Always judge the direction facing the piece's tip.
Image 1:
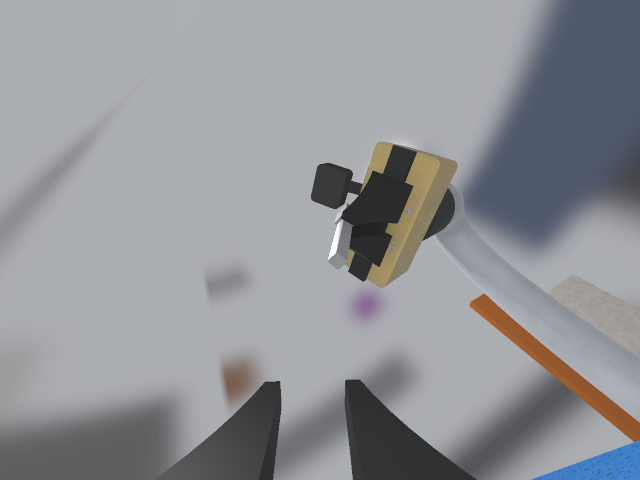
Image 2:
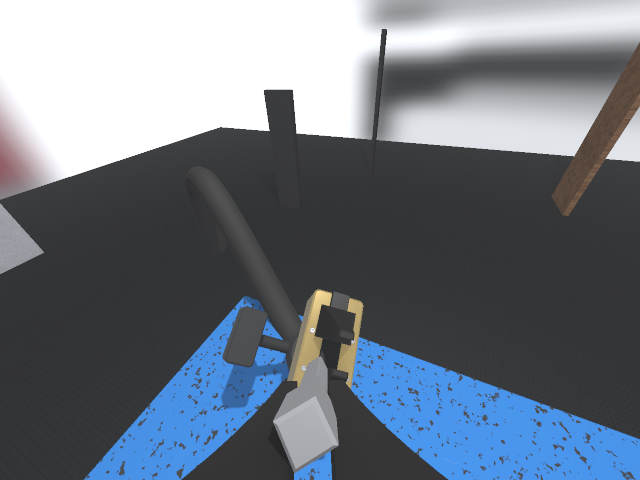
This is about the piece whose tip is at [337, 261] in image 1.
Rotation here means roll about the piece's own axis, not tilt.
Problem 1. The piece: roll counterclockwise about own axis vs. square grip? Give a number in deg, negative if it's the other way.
-27
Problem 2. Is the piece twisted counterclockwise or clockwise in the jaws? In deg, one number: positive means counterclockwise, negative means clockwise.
-27
